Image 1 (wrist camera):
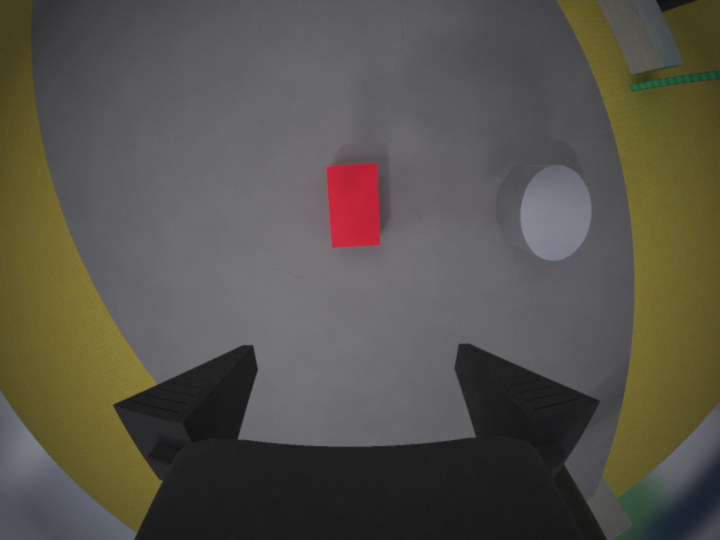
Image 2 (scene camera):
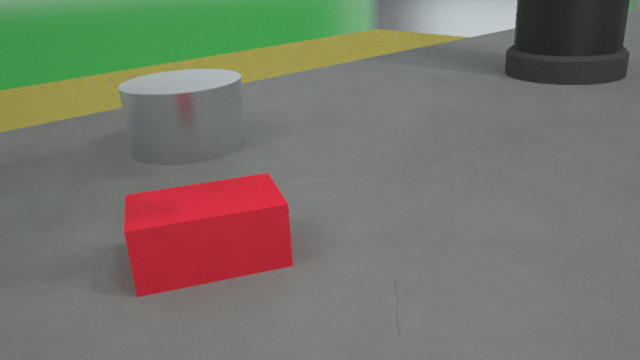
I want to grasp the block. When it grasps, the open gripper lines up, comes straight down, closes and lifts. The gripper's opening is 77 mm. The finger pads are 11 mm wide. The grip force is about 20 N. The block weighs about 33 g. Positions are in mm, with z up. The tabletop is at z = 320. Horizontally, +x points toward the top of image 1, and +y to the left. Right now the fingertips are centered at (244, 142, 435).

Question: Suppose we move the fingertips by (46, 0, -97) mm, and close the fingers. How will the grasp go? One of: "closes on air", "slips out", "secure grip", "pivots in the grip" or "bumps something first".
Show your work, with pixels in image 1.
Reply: Open fingertips: (295, 208) and (415, 207)
Their height above the table: 18 mm
Way in: clear.
The fingers overlap it by 5 mm from their tips.
Width at the pads: 30 mm
Once gripped, the pads press on it head-on.
Weight: about 33 g
Center of mass: (353, 204), 1 mm horizontally from the middle of where it's gripped
The pads can hold that.
Answer: secure grip
